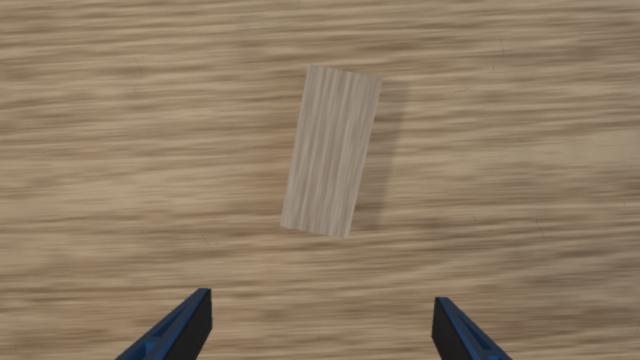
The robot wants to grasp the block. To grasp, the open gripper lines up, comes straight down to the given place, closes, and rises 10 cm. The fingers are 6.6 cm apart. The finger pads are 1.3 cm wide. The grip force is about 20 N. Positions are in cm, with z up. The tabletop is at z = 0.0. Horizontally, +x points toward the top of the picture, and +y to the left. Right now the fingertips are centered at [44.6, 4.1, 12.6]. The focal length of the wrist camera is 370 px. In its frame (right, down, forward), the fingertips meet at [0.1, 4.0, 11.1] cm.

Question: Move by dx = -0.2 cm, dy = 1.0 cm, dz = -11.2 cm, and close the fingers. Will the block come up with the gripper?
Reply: Yes
